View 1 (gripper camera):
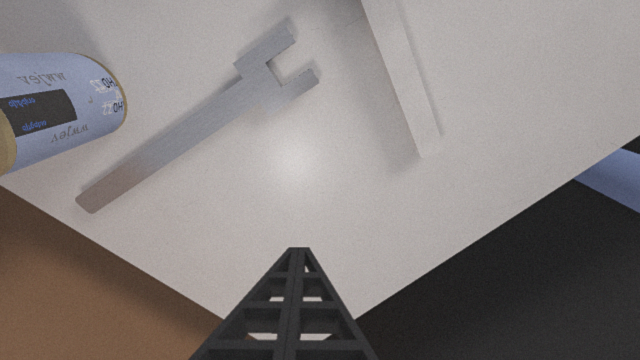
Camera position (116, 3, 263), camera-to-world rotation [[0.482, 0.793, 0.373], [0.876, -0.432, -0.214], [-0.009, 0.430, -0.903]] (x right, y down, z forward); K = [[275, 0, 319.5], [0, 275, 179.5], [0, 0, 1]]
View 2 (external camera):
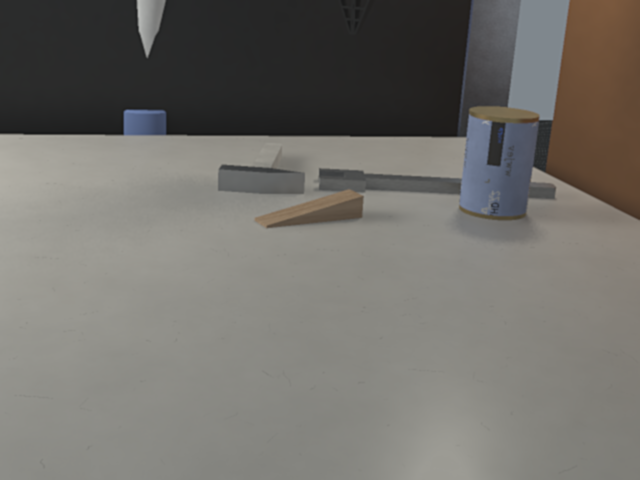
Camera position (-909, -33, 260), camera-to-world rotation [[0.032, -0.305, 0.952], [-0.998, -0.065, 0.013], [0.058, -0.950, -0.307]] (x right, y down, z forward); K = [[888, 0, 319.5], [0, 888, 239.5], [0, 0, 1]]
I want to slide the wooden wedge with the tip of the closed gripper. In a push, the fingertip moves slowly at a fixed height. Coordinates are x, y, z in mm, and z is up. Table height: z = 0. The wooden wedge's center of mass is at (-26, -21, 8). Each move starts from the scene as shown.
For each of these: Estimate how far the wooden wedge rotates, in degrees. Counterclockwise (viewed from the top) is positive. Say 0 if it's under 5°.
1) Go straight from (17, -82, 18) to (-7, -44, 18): 0
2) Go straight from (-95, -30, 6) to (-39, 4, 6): -23
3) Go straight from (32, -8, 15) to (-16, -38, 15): -20
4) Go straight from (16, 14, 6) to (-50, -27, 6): 49
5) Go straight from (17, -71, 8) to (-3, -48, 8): 0
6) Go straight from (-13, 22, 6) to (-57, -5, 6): 38
